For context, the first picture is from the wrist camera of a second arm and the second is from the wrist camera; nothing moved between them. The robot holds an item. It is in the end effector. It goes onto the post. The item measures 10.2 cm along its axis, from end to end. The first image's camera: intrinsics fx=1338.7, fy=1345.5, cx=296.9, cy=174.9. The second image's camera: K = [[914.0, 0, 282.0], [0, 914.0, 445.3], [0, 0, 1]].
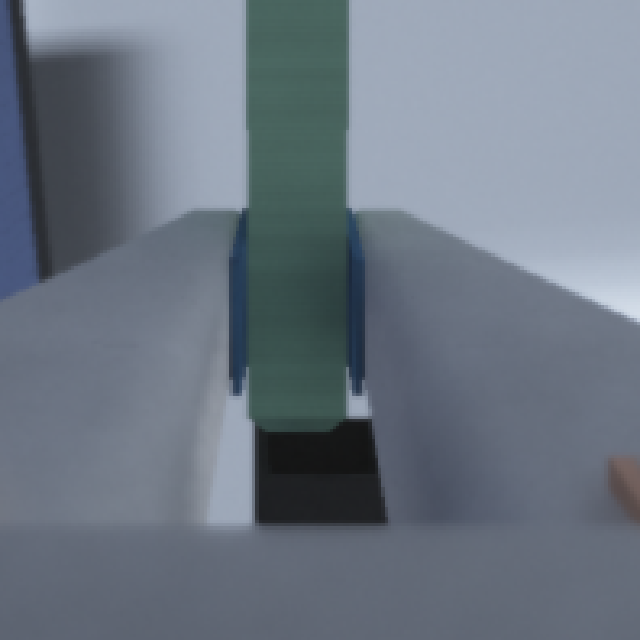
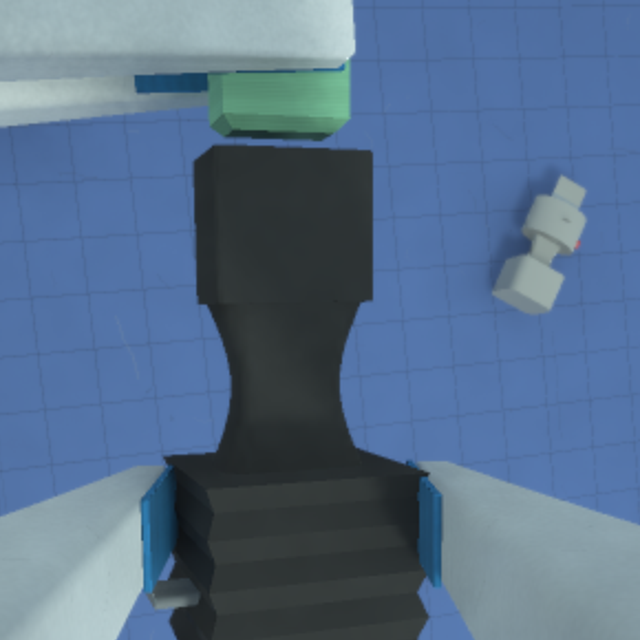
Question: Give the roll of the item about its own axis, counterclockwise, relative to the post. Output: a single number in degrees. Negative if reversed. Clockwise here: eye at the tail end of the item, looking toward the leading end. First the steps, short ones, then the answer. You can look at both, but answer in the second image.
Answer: Across its leading end, its midline runs from (201, 152) to (355, 158)
Matched to the post, that would run from (201, 153) to (356, 157)
So it's rolled about 2° clockwise
=> -2

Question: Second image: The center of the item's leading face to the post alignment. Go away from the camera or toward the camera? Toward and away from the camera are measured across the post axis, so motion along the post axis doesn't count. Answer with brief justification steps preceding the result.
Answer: The second image: leading end at (280, 155), post at (278, 135)
The first image: leading end at (322, 445), post at (297, 412)
Let g be the gap along the axis, d the offset away from the second image's camera, and s the offset to the right in the second image
s ≈ 0.3 mm
In the second image it looks 3.0 mm out along the axis: 0.98 g + 0.19 d = 3.0
In the first image it looks 2.9 mm across the axis (right is positive): -0.96 d + 0.28 s = 2.9
Solving: g = 3.6 mm, d = -2.9 mm
=> away

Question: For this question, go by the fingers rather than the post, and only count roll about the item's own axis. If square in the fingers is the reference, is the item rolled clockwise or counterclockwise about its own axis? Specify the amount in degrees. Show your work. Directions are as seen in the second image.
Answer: Across its leading end, its midline runs from (201, 152) to (355, 158)
Square in the fingers, that would run from (200, 157) to (361, 154)
So it's rolled about 18° clockwise
=> clockwise, 18 degrees
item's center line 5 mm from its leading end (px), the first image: (322, 489)
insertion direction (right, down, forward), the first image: [0.00, -1.00, -0.07]
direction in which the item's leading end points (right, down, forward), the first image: [0.00, -1.00, -0.07]
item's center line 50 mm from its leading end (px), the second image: (286, 466)
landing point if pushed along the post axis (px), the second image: (280, 131)
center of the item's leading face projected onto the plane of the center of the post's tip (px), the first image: (322, 413)
